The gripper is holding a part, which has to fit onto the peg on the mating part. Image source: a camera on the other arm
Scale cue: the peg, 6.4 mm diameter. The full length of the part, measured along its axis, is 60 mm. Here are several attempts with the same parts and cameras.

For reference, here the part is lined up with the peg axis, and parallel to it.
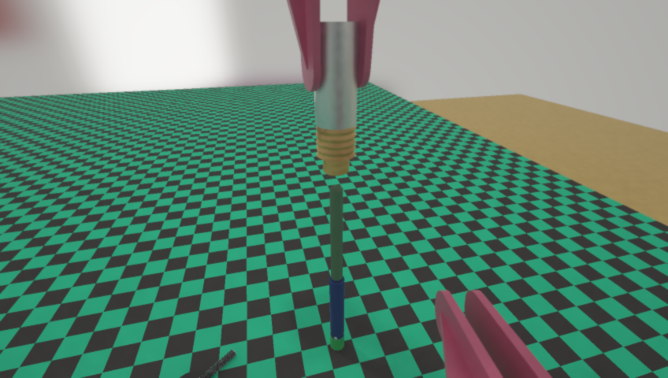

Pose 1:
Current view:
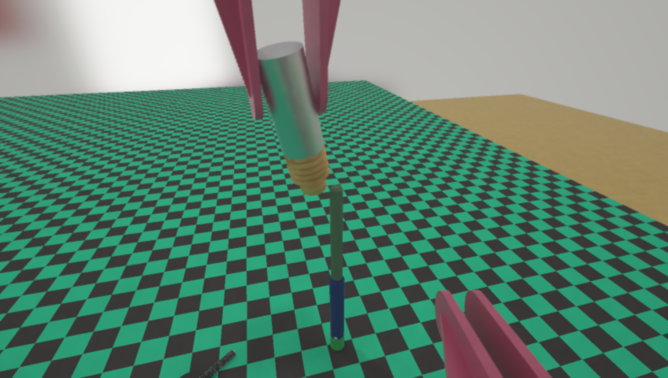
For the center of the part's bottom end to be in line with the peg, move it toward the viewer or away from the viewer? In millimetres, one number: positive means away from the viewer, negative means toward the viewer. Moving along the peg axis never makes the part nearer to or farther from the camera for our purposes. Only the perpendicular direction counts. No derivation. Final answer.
4.3

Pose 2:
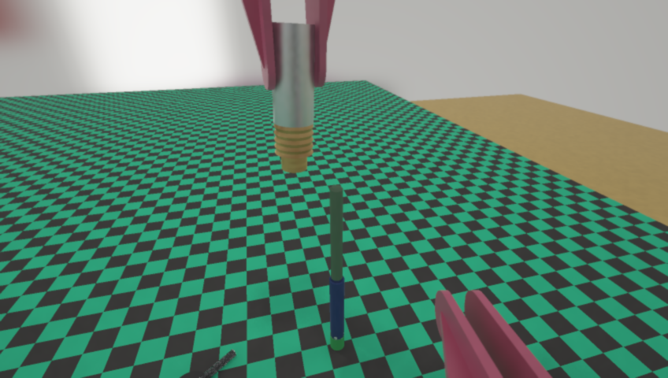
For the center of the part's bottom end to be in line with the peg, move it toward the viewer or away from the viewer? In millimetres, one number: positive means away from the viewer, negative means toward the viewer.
-5.4

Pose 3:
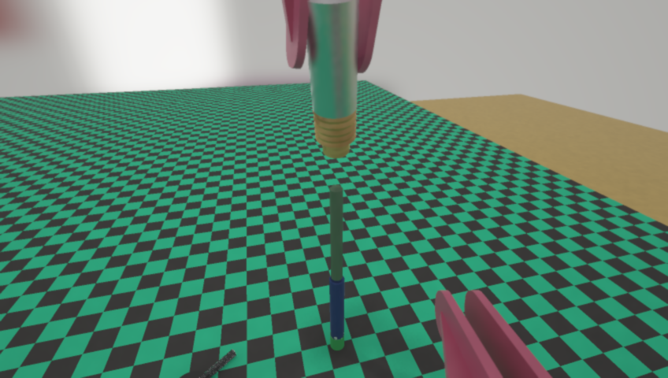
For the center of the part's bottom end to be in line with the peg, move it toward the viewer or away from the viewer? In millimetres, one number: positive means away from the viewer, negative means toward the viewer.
0.1

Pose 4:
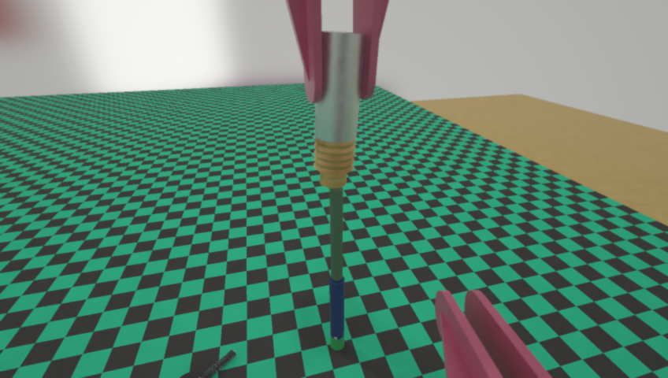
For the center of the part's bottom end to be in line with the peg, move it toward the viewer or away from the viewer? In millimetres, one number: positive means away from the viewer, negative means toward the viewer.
5.7
